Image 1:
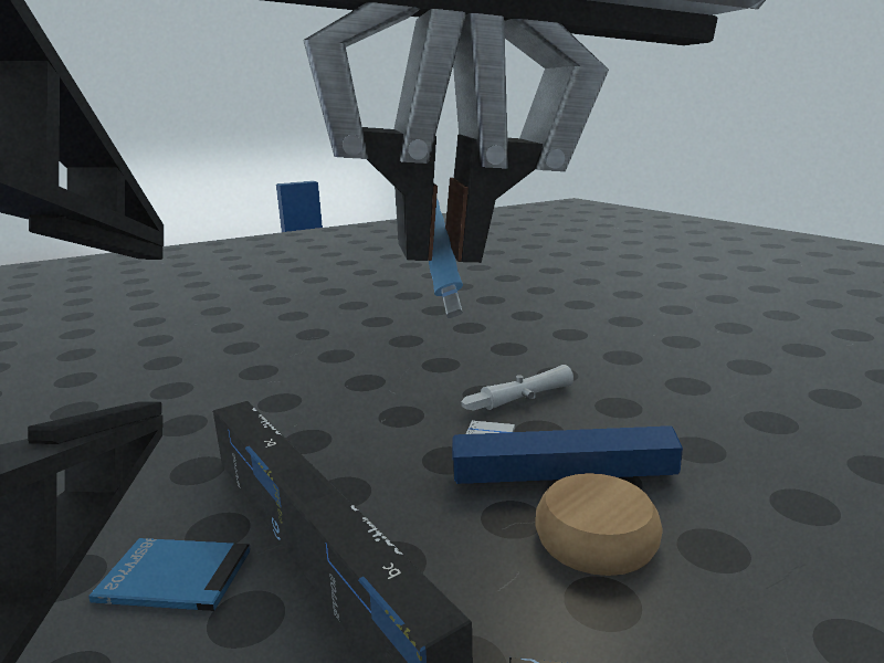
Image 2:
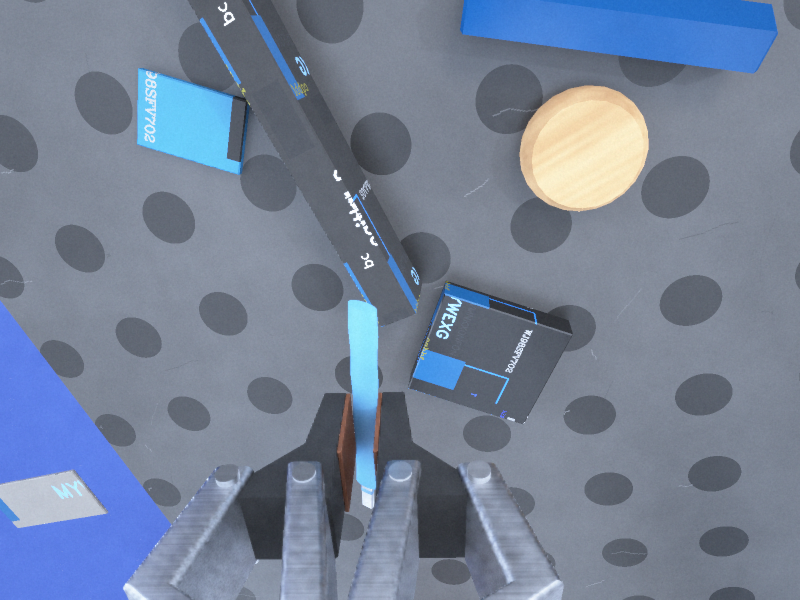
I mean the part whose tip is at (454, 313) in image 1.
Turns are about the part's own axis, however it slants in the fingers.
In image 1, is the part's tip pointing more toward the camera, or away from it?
toward
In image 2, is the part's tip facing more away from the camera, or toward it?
away
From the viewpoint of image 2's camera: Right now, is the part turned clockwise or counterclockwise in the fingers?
clockwise
